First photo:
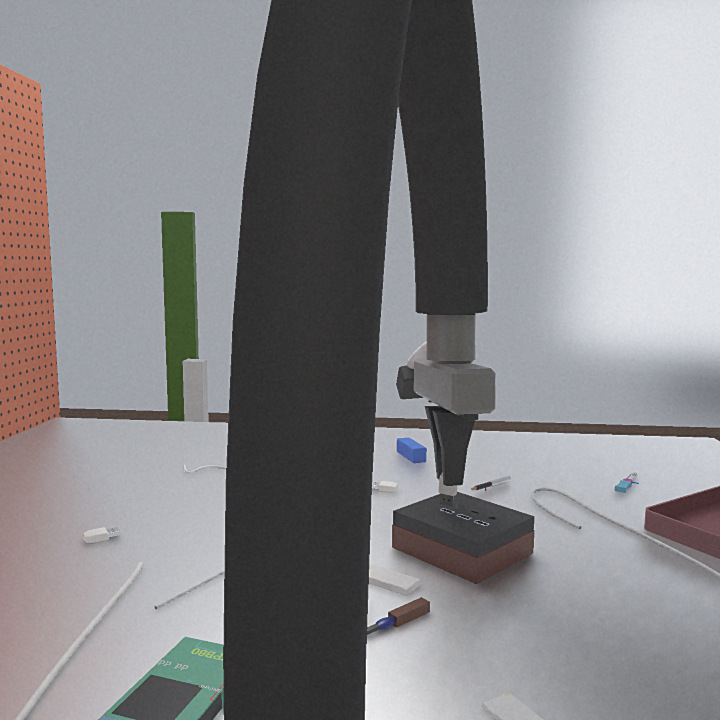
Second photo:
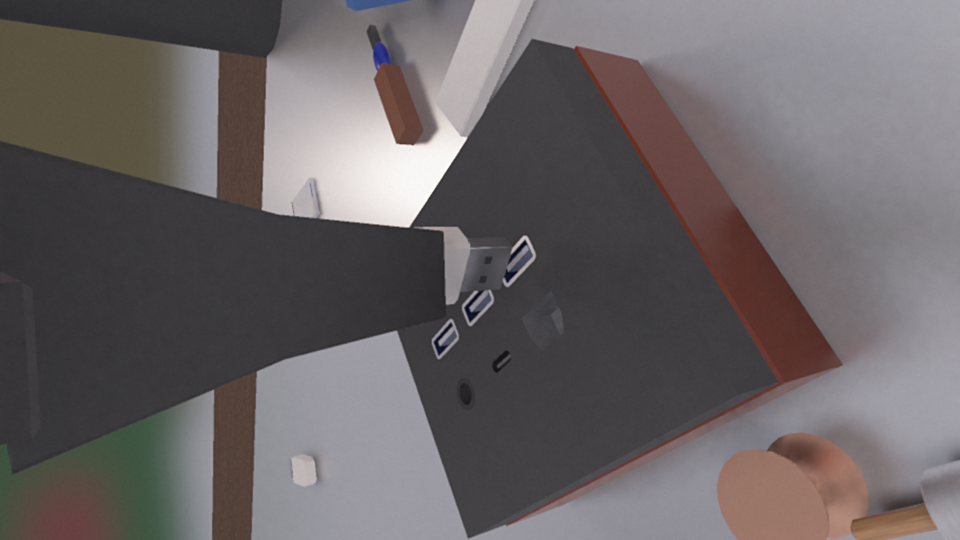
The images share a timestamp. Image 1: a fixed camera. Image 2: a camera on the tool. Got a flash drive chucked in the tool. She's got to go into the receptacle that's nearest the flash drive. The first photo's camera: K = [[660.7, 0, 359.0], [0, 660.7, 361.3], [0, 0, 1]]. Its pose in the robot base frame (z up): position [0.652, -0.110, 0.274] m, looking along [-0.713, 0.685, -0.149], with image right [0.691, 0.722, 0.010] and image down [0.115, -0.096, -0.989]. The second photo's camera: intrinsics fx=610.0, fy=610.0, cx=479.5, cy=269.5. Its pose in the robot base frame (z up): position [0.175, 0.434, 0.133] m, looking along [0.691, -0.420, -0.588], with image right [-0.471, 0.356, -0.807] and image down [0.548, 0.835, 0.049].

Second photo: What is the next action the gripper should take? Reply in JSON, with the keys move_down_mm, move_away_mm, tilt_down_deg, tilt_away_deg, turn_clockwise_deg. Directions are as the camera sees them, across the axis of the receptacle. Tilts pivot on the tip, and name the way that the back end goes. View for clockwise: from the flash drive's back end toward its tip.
{"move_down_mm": -0.2, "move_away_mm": 2.4, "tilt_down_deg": 0, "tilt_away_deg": -8, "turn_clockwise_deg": 24}

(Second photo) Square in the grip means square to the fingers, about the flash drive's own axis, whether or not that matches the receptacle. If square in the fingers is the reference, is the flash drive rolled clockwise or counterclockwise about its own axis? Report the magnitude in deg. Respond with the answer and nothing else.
Clockwise, 32 degrees
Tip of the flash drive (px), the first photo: (446, 504)
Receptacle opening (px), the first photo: (447, 510)
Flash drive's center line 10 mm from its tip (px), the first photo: (447, 494)
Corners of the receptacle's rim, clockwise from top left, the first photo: (440, 509), (443, 508), (453, 512), (450, 513)
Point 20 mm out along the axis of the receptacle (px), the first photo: (447, 490)
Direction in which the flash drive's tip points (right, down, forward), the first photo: [-0.03, 0.96, 0.28]
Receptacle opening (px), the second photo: (516, 261)
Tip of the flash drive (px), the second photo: (502, 263)
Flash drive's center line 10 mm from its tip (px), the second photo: (464, 265)
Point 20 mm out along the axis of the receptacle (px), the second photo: (447, 265)
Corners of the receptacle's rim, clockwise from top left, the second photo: (525, 238), (533, 255), (507, 284), (499, 267)
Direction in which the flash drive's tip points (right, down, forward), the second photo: [0.88, -0.05, 0.47]
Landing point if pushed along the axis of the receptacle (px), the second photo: (522, 262)
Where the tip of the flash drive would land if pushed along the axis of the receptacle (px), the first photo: (446, 510)
